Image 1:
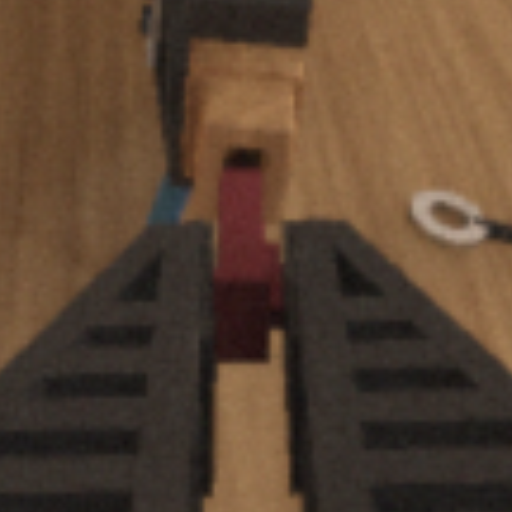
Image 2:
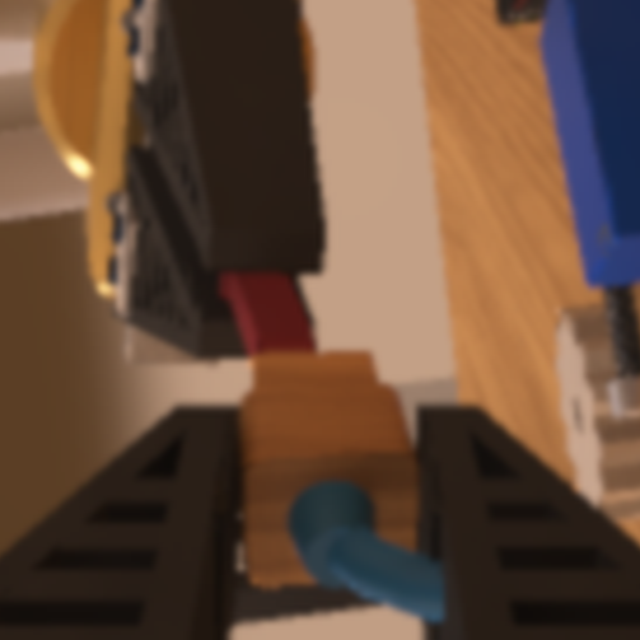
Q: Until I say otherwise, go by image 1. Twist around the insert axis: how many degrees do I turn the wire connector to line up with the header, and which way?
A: 7.3°, clockwise
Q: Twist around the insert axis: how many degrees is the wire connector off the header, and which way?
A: 7.3°, counterclockwise
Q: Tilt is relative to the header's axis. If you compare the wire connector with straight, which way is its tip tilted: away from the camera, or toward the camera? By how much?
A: Away from the camera, 7.0 degrees
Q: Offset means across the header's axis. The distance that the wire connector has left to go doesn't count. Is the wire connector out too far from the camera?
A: No
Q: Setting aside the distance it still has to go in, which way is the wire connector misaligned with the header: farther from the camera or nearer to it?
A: Nearer
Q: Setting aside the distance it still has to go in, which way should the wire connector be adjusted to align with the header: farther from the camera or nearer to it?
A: Farther
